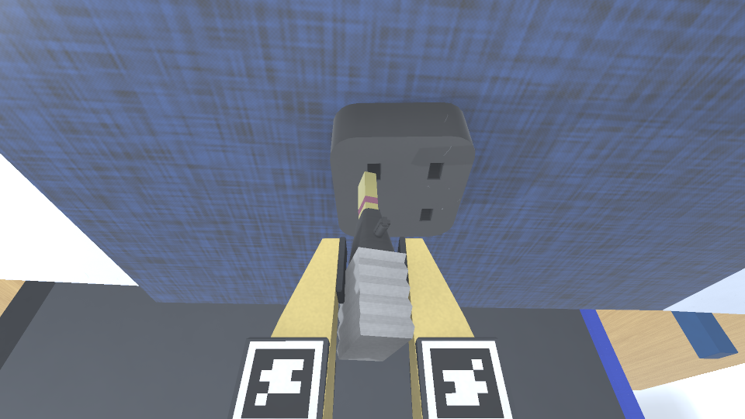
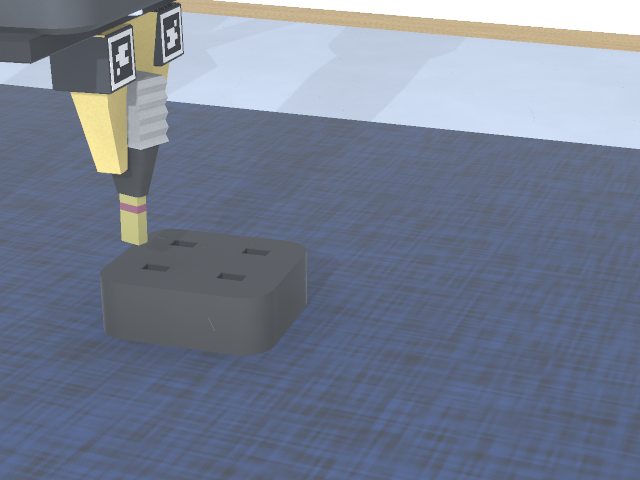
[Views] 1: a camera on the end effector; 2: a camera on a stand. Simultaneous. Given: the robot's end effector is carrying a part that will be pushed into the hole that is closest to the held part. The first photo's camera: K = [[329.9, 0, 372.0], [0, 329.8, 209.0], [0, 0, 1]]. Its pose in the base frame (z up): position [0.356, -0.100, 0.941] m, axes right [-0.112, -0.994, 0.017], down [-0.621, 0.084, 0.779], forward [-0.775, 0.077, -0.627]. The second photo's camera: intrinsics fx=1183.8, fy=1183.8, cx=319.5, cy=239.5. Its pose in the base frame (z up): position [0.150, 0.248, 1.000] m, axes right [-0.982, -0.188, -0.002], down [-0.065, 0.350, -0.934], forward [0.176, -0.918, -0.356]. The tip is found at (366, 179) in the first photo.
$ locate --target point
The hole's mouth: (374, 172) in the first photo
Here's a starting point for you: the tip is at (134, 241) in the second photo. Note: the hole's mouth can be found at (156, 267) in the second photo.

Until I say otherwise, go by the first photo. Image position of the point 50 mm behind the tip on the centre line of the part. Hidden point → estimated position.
(372, 329)

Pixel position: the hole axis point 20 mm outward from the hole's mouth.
(375, 215)

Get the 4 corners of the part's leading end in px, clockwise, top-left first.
(364, 170), (376, 173), (369, 188), (358, 186)

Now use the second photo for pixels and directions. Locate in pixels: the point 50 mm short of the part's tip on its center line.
(128, 88)

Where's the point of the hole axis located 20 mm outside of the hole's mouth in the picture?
(153, 209)

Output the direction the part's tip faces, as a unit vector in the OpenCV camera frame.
[-0.01, 0.94, 0.34]

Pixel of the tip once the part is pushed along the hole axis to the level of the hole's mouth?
(136, 268)

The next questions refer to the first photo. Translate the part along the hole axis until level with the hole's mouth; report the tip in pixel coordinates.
(366, 160)

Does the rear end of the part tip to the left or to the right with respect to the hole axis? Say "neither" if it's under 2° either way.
neither

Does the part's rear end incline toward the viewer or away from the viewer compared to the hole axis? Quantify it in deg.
away, 1°

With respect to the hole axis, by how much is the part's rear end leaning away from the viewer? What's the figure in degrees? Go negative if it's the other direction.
+1

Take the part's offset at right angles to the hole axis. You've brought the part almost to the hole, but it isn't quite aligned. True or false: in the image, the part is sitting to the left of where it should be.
True

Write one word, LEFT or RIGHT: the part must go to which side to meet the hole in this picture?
RIGHT

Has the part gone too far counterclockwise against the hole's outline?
No

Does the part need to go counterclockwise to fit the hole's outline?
Yes

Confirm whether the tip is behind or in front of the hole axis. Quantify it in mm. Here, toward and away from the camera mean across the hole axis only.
in front, 5.9 mm

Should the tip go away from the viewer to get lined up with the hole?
yes

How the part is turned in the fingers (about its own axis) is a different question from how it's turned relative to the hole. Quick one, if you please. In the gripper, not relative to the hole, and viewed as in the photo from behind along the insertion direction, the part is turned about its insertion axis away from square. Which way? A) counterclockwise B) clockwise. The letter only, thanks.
B
